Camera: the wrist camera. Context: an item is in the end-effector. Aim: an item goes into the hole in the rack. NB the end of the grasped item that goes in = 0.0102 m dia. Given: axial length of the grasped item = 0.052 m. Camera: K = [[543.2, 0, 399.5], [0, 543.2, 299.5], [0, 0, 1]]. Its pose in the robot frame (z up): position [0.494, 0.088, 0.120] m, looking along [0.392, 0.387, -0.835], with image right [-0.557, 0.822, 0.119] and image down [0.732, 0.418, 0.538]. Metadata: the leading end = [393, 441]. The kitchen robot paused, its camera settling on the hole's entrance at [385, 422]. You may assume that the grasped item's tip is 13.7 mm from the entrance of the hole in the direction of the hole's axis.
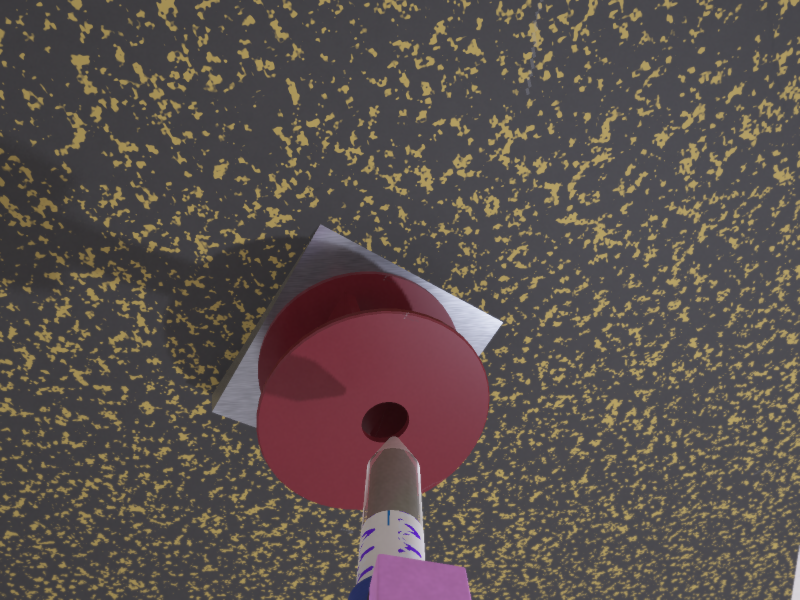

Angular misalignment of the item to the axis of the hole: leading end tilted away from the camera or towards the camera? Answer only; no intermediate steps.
Away
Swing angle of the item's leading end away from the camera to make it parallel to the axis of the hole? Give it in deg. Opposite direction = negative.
-6
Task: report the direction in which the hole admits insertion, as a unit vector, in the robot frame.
[0.18, 0.00, -0.98]
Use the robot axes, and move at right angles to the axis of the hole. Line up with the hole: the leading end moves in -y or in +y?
+y
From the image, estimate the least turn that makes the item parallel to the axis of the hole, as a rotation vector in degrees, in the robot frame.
[-12, -4, -2]
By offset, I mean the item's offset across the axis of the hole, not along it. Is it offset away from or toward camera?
Toward
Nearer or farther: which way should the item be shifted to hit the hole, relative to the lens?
Farther
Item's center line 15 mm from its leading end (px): [392, 491]
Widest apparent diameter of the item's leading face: 12 px
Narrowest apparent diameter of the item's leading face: 10 px
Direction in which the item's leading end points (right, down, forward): [0.00, -0.35, 0.94]
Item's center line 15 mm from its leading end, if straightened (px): [411, 493]
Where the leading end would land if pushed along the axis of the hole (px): [381, 404]
